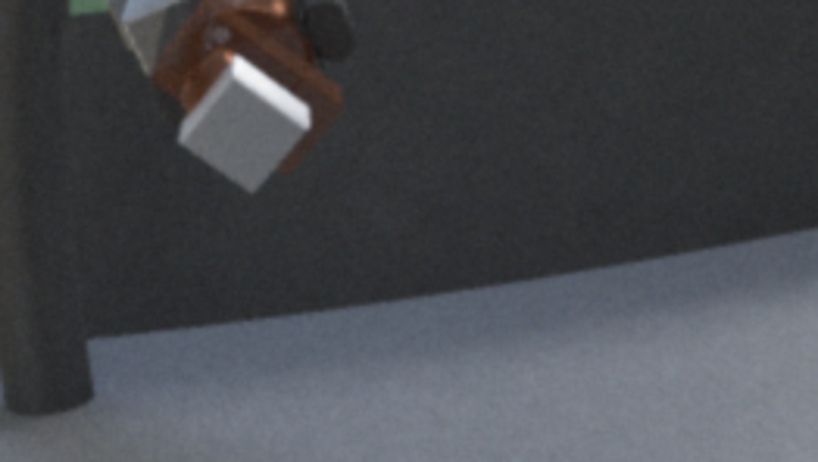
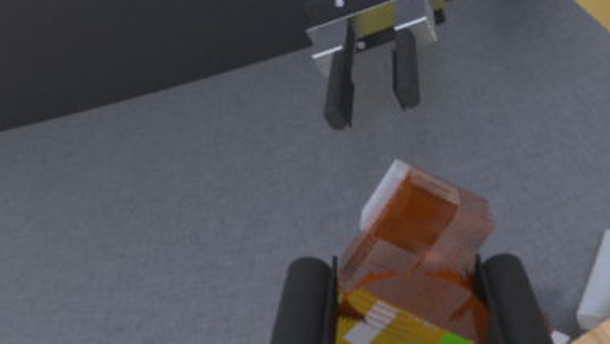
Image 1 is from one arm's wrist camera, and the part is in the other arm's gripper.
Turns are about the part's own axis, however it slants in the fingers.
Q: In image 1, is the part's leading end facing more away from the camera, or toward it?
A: toward
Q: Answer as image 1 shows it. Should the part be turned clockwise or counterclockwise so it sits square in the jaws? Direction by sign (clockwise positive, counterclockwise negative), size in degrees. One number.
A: 29.1
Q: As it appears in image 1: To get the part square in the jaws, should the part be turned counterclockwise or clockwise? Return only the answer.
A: clockwise
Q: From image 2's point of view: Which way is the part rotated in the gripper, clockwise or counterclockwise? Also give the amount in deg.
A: clockwise, 29.1°
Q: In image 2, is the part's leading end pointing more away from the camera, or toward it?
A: away
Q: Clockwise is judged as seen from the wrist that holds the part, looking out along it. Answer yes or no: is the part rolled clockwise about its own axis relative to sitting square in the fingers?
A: yes
